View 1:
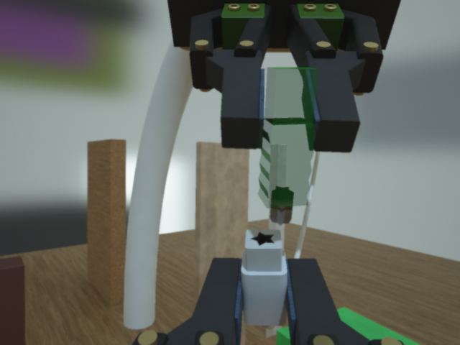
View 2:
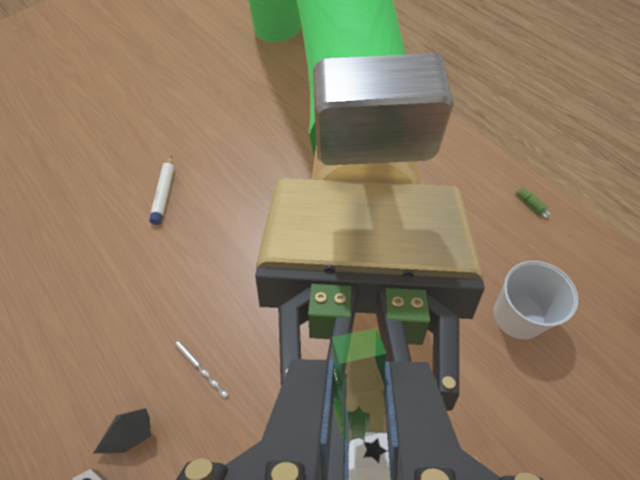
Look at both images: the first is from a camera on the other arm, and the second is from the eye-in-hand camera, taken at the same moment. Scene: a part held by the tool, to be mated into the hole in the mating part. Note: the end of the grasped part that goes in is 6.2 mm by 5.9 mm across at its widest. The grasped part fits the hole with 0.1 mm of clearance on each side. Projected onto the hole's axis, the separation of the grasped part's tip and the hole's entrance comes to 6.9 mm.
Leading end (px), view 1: [280, 221]
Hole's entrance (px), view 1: [263, 238]
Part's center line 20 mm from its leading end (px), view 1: [285, 157]
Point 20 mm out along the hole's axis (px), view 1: [262, 178]
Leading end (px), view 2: [358, 433]
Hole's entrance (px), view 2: [374, 450]
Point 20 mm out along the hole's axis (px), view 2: [380, 417]
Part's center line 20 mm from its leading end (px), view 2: [358, 397]
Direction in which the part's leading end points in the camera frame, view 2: [0.06, 0.75, 0.66]
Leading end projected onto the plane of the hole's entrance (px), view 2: [357, 443]
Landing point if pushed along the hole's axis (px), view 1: [280, 241]

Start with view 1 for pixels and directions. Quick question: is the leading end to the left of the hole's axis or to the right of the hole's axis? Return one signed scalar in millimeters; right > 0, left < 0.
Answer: 5.1

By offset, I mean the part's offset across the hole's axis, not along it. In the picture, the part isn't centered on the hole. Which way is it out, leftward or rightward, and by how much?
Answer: Rightward, 5.1 mm

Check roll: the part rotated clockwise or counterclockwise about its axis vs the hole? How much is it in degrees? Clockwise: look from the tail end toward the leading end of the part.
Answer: Counterclockwise, 16 degrees

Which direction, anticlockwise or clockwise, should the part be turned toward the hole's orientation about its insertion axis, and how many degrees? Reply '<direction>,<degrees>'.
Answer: clockwise,16

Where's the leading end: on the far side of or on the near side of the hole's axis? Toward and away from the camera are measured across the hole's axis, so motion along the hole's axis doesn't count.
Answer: Near side

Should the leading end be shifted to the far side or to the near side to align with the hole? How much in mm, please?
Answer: Far side, 1.3 mm

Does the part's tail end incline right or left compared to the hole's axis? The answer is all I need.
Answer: Right

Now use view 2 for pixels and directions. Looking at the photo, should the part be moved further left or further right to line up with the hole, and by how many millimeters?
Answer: Further right, 5.3 mm
